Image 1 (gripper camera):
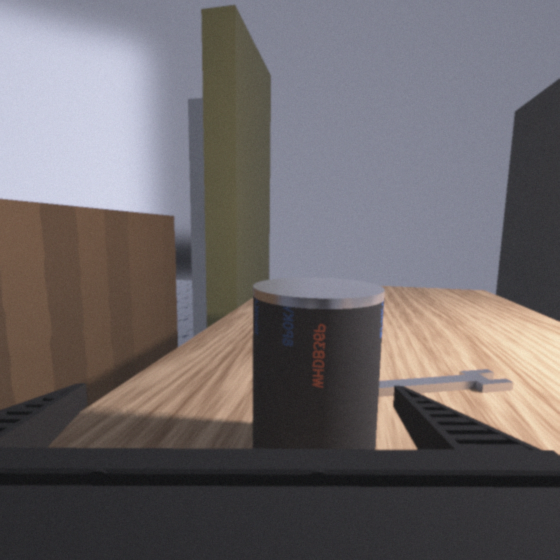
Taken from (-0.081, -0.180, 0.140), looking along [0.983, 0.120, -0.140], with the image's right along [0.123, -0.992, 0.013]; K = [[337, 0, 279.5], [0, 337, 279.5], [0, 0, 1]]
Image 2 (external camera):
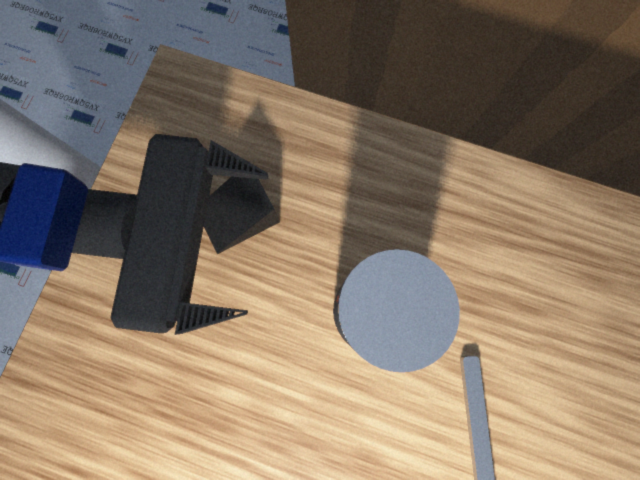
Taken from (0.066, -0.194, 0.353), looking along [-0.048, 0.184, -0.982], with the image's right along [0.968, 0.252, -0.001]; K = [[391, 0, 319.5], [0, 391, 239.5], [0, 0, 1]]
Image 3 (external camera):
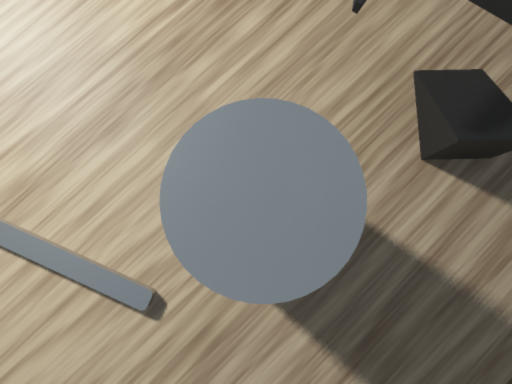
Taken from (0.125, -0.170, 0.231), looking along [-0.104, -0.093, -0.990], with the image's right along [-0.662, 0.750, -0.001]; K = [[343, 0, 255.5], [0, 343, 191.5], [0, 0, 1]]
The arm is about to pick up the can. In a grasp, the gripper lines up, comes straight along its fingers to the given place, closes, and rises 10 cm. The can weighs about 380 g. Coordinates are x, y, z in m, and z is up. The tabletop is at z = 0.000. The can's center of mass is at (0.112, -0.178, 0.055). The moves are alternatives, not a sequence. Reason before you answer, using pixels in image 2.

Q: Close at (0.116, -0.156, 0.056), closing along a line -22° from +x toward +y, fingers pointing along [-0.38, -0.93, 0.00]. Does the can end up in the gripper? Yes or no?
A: Open fingertips: (347, 246) and (447, 319)
Their height above the table: 0.056 m
Way in: clear.
The fingers overlap it by 0.015 m from their tips.
They meet a corner or a slope.
That's too steep for friction to hold.
Answer: No

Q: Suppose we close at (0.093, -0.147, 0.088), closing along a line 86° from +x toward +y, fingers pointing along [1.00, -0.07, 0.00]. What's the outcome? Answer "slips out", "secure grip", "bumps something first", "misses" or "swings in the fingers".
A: Open fingertips: (354, 322) and (394, 196)
Their height above the table: 0.088 m
Way in: a finger hits the can at (338, 317).
Answer: bumps something first
